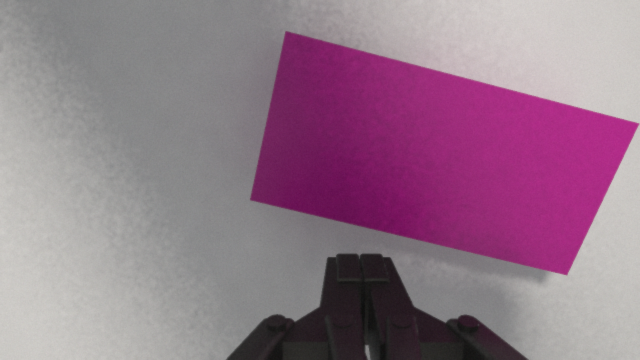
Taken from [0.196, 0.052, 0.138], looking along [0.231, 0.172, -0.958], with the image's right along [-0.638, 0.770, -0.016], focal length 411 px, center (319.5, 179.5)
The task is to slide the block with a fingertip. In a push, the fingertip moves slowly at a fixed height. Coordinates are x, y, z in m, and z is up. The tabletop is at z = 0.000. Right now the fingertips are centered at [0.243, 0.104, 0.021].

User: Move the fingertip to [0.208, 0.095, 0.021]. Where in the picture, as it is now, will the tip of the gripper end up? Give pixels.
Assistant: [413, 187]

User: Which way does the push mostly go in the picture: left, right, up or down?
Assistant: up

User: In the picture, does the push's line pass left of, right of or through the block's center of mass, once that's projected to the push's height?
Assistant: Through it

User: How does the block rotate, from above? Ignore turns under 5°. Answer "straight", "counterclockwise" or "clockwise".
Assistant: straight
